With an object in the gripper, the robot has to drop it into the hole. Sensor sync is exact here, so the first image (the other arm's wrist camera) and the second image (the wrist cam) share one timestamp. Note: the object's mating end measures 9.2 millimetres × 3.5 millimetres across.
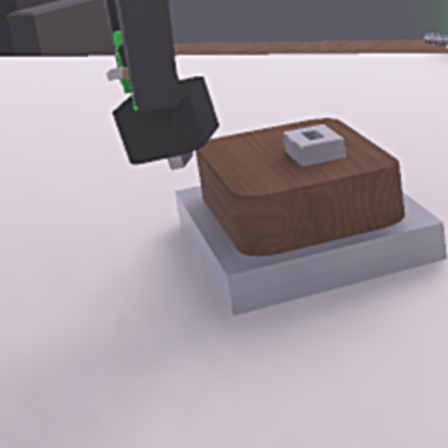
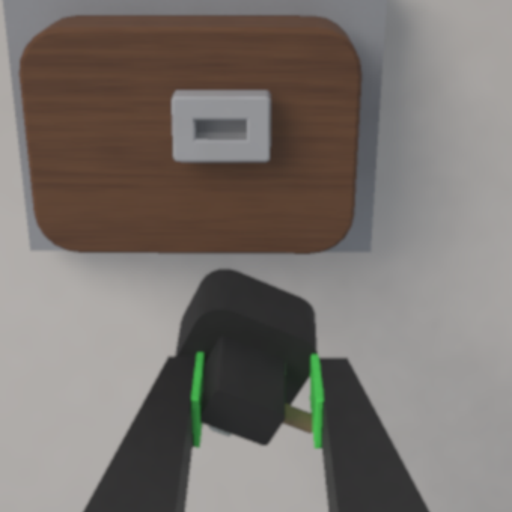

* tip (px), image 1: (182, 162)
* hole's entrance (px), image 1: (312, 134)
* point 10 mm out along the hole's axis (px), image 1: (308, 99)
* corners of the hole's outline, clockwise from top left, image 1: (301, 132), (314, 129), (324, 137), (310, 140)
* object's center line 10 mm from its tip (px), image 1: (170, 126)
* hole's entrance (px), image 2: (221, 130)
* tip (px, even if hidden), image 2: (248, 305)
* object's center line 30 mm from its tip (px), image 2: (242, 405)
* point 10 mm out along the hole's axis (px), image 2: (218, 145)
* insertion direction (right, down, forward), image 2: [0.02, -0.42, 0.91]
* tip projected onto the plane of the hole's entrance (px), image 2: (248, 303)
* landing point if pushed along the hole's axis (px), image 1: (183, 166)
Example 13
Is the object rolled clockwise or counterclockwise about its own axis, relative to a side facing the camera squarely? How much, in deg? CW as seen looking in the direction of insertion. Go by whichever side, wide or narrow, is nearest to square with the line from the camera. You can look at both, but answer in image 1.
clockwise, 21 deg
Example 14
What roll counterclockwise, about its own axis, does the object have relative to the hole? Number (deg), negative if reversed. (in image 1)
-25
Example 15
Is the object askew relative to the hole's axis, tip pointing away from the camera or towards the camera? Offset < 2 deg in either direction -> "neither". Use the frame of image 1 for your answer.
neither
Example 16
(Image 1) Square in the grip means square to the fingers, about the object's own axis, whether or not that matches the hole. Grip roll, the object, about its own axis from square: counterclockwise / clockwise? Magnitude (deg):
clockwise, 25 deg
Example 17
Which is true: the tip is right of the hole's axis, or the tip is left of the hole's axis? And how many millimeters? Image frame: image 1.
left, 33.9 mm
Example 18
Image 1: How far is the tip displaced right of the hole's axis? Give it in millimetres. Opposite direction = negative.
-33.9
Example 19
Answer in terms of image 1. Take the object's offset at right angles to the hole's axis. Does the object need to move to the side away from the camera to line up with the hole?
Yes
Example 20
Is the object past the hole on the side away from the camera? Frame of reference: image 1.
No
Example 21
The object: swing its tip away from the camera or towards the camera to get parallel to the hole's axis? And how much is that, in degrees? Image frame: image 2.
away, 9 deg
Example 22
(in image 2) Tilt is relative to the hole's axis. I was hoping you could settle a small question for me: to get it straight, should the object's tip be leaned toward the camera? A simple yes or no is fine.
No
